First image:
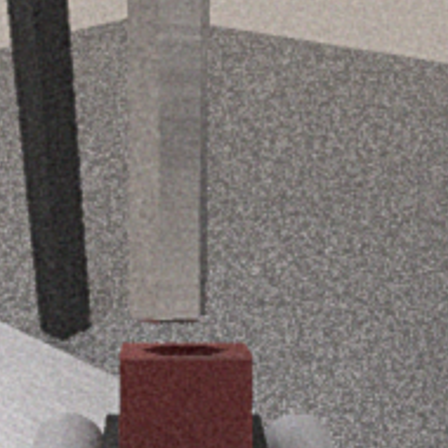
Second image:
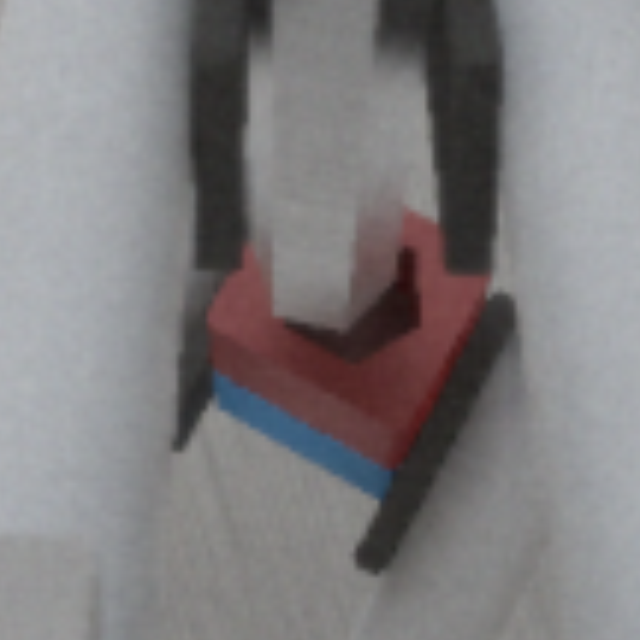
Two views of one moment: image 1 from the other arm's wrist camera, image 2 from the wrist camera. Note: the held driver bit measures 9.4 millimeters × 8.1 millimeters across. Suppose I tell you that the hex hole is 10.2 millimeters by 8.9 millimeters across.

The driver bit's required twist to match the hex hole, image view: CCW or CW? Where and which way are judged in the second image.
CW
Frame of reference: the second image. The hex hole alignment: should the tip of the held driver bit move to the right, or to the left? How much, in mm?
2 mm right
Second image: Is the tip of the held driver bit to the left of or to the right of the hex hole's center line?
left
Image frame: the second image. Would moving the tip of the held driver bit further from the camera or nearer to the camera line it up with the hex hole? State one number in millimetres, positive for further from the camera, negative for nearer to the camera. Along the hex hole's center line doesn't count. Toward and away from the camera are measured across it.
0
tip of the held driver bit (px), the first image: [168, 320]
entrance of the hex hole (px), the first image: [184, 350]
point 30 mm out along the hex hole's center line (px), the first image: [186, 81]
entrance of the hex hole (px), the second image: [351, 289]
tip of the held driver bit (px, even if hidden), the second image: [323, 266]
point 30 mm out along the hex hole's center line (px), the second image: [366, 142]
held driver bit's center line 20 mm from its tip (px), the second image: [329, 170]
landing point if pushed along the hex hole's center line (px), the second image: [322, 281]
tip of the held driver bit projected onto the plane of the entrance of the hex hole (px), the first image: [168, 350]
